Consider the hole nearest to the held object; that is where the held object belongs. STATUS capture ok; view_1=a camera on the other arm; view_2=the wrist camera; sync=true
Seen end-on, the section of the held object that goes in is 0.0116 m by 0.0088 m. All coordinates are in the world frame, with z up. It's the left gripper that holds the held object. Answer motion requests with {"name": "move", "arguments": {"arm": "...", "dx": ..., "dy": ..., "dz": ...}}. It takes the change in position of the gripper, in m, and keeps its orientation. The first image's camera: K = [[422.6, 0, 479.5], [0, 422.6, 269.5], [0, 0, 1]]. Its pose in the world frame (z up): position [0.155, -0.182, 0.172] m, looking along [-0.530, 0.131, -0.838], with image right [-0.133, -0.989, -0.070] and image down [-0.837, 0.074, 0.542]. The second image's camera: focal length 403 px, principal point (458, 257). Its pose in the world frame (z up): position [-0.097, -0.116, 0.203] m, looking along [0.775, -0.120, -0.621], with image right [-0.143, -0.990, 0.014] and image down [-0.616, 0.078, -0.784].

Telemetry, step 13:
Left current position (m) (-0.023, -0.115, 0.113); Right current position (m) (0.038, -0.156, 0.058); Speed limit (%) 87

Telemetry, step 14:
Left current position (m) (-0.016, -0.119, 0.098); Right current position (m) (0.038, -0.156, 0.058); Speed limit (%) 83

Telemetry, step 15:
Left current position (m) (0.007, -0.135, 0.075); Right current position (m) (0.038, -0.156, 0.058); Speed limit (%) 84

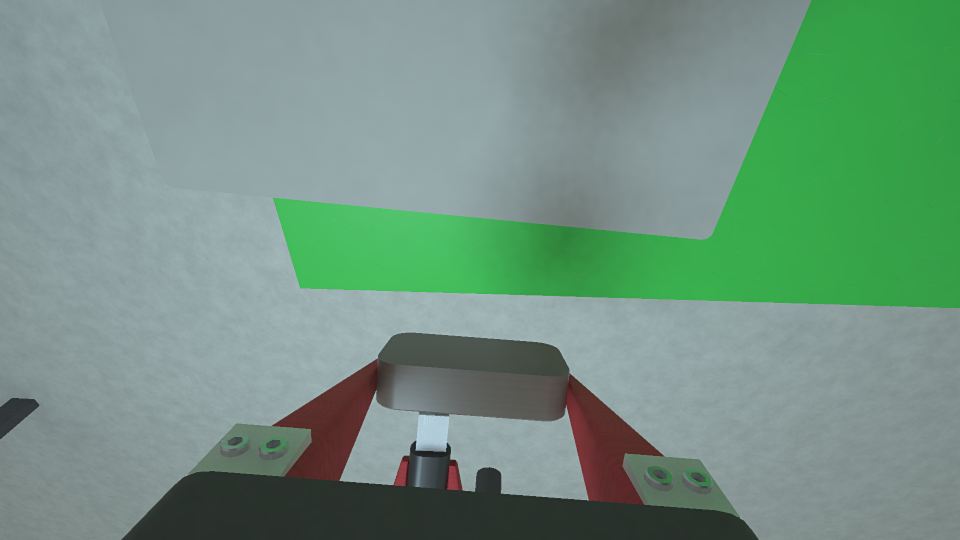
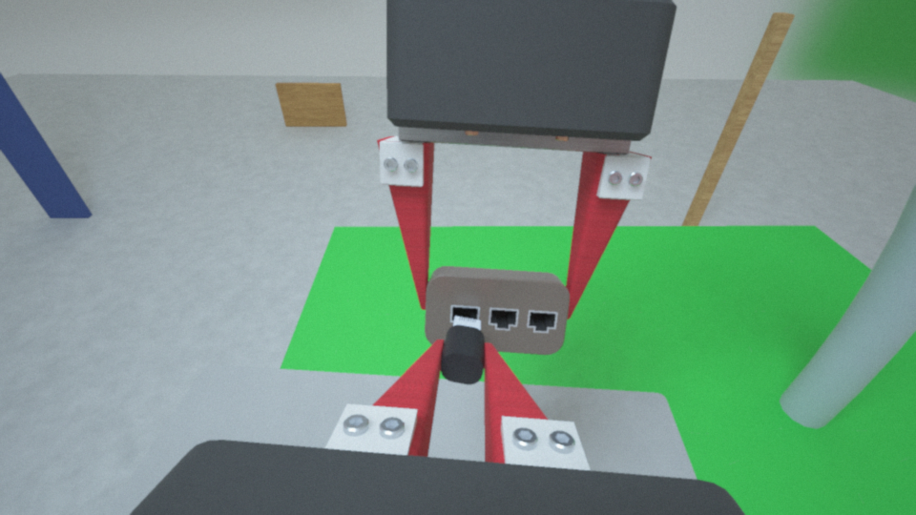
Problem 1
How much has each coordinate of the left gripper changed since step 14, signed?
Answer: (0.023, -0.016, -0.023)
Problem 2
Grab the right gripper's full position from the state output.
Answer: (0.038, -0.156, 0.058)
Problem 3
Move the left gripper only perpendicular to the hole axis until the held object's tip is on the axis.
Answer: {"name": "move", "arguments": {"arm": "left", "dx": 0.001, "dy": 0.001, "dz": 0.001}}
